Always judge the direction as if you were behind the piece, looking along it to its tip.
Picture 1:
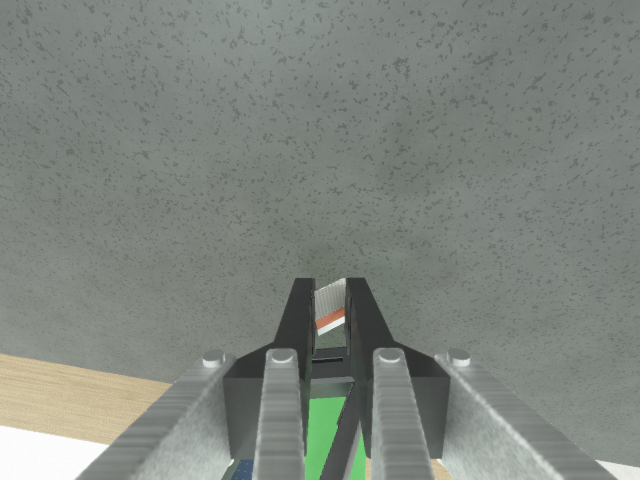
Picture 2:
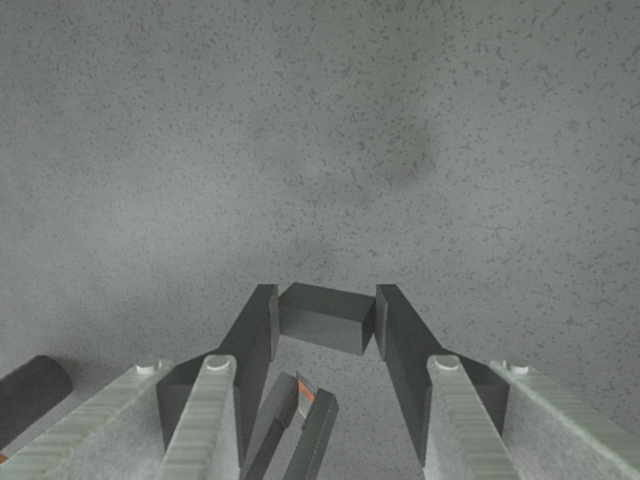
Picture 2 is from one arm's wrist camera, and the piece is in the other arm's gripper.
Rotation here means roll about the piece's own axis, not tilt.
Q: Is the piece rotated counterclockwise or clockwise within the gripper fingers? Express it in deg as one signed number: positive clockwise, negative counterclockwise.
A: -27
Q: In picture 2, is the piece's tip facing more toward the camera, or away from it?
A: toward
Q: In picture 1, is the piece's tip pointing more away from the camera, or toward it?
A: away
